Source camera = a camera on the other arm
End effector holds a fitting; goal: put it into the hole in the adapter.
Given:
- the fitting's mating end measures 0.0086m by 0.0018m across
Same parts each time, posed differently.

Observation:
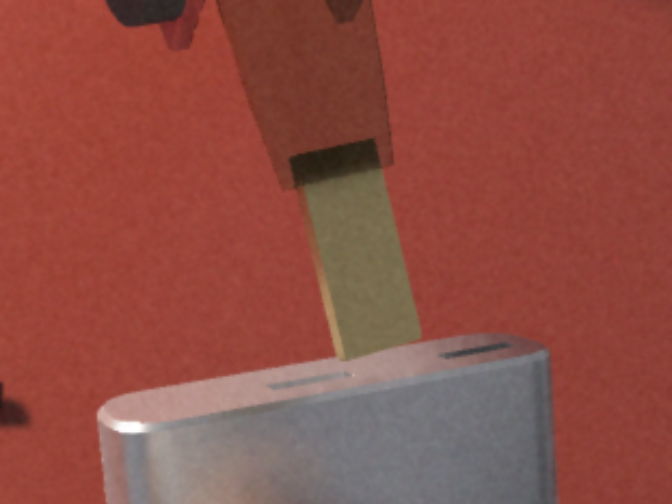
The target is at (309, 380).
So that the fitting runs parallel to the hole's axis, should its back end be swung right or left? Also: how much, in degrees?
right, 9 degrees
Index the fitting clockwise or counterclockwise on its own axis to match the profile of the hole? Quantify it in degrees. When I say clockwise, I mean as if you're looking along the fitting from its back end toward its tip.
clockwise, 4 degrees
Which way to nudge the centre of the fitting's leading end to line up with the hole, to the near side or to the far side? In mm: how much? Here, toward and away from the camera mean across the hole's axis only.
far side, 16.1 mm
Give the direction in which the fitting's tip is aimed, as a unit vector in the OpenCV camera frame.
[0.24, 0.97, 0.02]

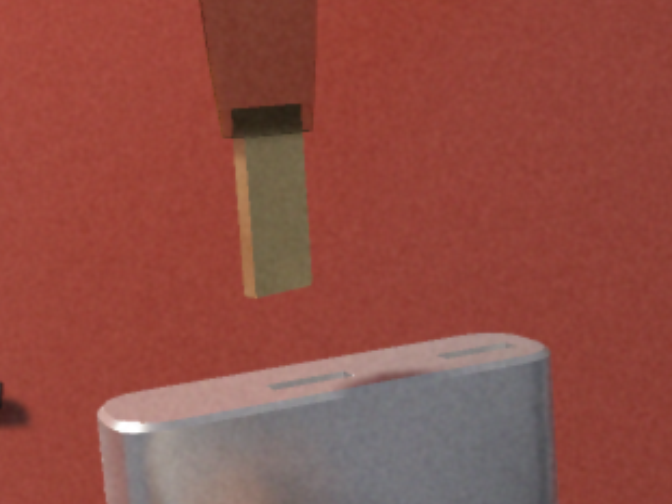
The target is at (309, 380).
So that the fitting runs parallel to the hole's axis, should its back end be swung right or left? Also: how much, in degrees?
left, 1 degree
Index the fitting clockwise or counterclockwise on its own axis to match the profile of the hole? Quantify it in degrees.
clockwise, 23 degrees
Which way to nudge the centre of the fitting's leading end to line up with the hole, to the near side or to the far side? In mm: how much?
far side, 0.6 mm
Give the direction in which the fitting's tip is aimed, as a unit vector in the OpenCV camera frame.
[0.06, 0.99, 0.14]

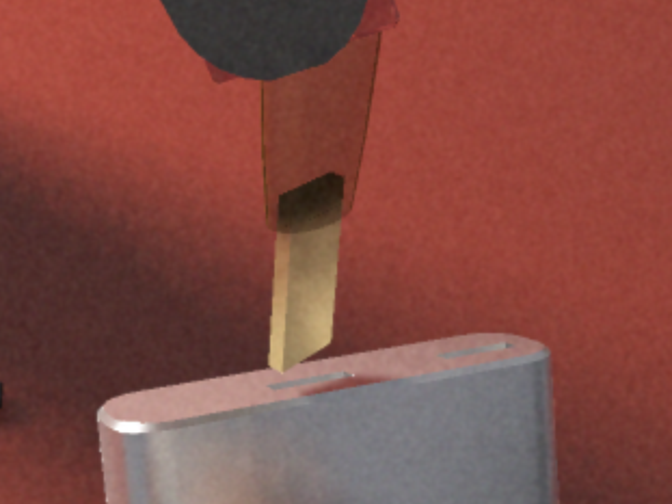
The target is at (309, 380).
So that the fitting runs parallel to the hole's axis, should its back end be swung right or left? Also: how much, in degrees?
left, 8 degrees
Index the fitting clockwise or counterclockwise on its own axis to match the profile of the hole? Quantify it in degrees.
clockwise, 29 degrees
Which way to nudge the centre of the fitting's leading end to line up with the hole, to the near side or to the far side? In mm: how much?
far side, 2.4 mm
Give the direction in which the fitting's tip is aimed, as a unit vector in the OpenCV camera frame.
[-0.06, 0.89, 0.46]

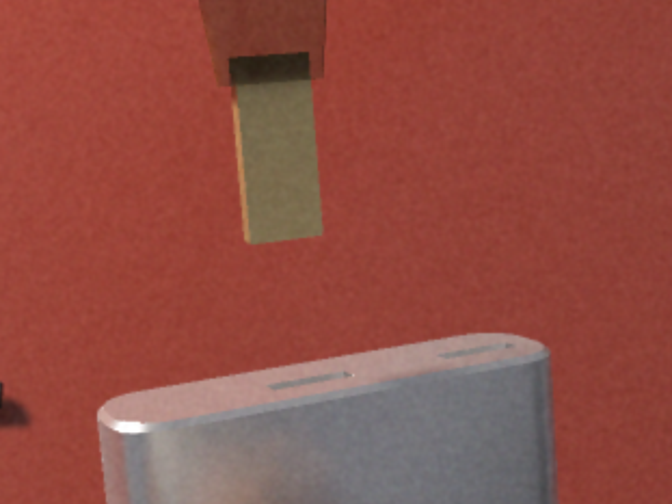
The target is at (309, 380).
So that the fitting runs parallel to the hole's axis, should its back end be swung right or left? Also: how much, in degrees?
0 degrees
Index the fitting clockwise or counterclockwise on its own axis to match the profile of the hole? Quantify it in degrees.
0 degrees
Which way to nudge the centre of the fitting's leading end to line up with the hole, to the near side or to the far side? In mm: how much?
near side, 1.0 mm
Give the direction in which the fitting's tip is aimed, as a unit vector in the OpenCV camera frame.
[0.08, 0.99, 0.14]

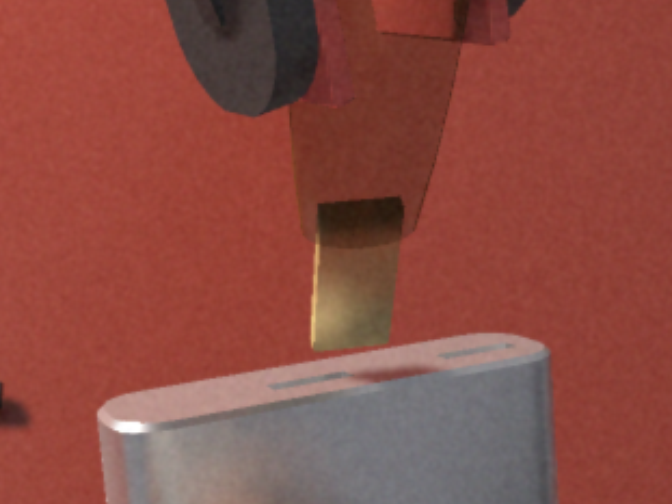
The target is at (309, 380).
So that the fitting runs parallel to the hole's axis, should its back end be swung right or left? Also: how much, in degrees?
left, 6 degrees
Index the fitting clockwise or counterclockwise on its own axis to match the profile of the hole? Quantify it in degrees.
counterclockwise, 13 degrees
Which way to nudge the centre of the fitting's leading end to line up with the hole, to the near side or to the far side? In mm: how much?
near side, 2.3 mm
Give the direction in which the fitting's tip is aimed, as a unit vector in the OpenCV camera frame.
[-0.03, 0.74, 0.67]

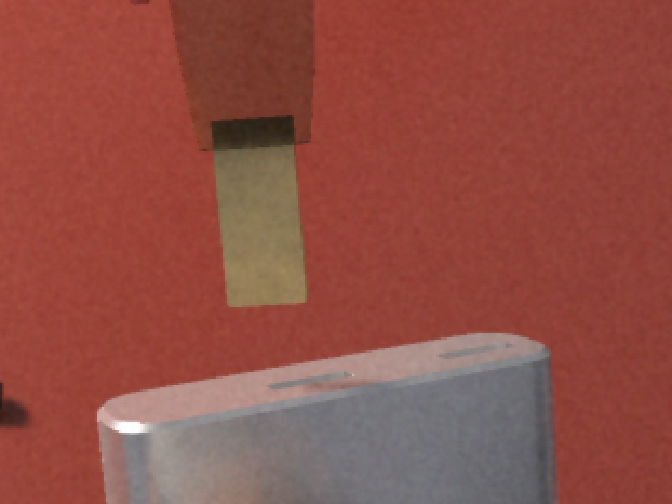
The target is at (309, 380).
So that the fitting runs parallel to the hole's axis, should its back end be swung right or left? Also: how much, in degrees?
0 degrees
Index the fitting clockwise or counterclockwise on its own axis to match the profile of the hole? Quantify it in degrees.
counterclockwise, 29 degrees
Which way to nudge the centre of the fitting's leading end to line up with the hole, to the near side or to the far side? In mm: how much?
far side, 1.6 mm
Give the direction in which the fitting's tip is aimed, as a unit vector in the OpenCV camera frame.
[0.08, 0.99, 0.14]

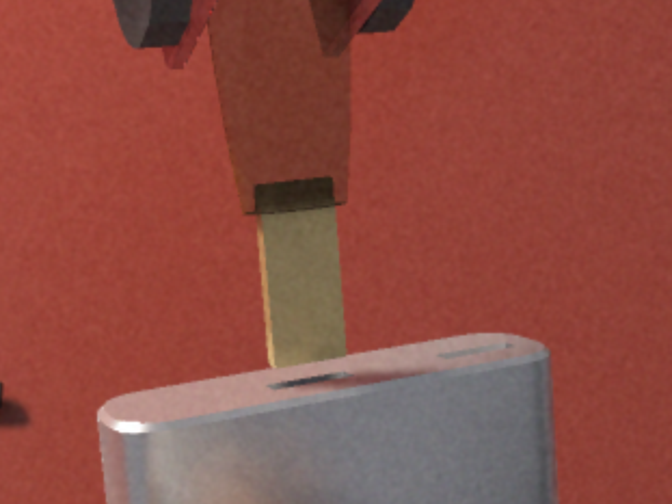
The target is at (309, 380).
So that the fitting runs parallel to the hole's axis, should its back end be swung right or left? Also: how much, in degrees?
0 degrees
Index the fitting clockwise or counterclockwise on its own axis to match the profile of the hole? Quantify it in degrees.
0 degrees
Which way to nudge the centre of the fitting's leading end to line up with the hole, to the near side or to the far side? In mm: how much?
0.0 mm
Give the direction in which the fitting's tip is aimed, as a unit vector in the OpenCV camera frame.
[0.08, 0.99, 0.14]

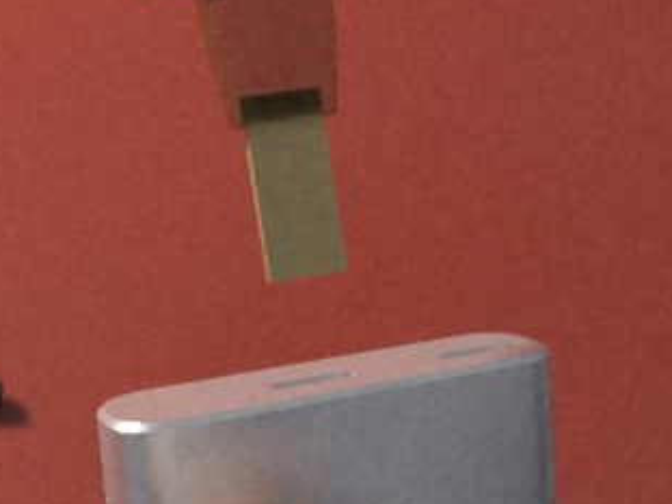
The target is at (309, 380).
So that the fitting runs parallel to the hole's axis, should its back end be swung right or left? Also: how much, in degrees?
right, 4 degrees
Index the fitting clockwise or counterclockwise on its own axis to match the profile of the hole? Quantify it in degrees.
counterclockwise, 9 degrees
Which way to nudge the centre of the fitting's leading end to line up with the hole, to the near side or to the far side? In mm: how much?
far side, 2.0 mm
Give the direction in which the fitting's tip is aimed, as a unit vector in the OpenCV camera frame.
[0.16, 0.99, 0.01]
